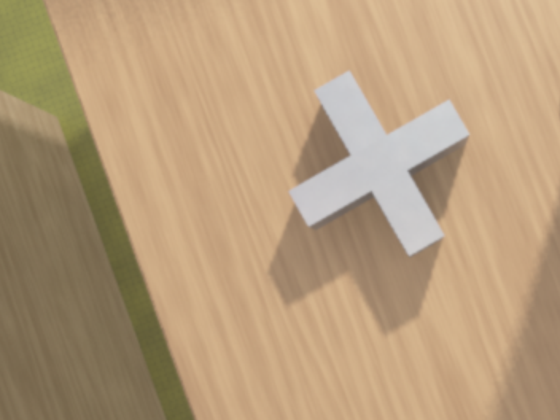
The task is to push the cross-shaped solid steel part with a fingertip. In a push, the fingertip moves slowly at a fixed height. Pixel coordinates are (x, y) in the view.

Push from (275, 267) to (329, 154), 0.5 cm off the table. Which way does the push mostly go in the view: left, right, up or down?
up

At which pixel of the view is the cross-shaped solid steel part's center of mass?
(380, 167)

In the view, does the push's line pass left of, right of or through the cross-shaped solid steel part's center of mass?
Left of it

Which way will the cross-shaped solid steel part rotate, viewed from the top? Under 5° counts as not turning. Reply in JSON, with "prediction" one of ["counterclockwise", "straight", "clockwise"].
{"prediction": "clockwise"}
